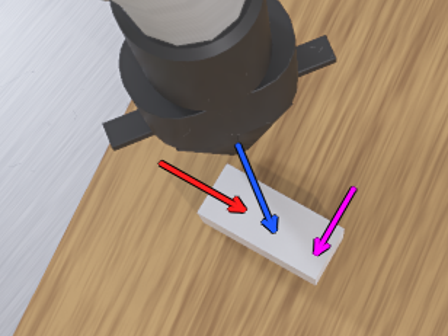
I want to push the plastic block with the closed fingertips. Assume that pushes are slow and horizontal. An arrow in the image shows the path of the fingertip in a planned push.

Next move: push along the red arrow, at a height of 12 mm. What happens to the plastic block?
It slides along with almost no turn.
